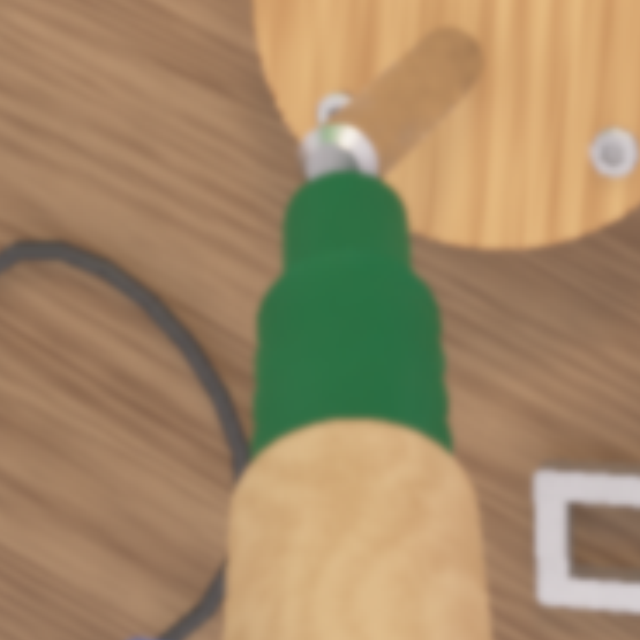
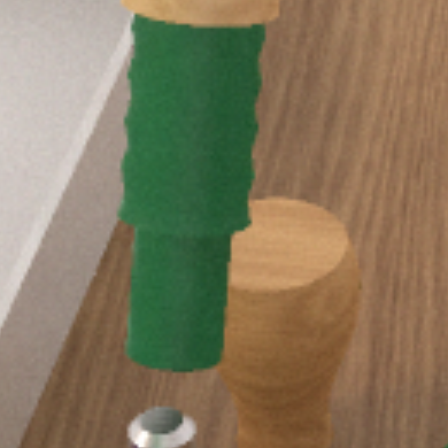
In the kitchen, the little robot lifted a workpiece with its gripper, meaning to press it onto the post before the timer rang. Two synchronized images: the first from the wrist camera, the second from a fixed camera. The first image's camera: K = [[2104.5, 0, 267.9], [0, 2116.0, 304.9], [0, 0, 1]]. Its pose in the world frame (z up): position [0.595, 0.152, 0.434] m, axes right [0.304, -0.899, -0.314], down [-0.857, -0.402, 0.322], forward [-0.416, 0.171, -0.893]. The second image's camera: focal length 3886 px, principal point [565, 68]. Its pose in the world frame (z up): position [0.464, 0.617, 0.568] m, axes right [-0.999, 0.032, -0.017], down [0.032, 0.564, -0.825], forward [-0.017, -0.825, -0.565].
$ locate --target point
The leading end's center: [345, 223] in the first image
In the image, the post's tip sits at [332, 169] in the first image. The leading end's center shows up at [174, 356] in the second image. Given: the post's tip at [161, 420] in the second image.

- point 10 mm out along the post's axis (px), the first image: [305, 194]
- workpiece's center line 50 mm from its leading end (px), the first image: [353, 516]
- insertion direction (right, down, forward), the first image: [0.31, -0.32, 0.89]
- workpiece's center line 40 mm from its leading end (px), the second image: [194, 82]
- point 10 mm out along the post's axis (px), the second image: [155, 365]
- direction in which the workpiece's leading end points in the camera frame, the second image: [-0.10, 0.97, 0.24]
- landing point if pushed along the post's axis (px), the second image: [178, 398]
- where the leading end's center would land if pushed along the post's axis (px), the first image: [365, 203]

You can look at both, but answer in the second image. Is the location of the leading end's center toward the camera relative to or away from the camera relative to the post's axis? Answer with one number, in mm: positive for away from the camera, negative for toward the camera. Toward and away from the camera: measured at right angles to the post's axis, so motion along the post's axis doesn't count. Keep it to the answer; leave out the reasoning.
4.4

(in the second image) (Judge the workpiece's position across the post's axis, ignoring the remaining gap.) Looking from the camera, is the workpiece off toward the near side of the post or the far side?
Far side

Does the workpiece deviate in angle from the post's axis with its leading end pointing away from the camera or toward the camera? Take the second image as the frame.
toward

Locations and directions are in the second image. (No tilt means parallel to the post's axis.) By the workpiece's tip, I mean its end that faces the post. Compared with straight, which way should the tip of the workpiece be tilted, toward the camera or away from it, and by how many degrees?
Away from the camera, 19.6°

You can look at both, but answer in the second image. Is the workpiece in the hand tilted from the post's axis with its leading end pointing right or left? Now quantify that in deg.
left, 9.2°

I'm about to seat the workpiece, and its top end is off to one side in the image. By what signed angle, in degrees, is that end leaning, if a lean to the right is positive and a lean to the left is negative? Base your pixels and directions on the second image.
9.2°
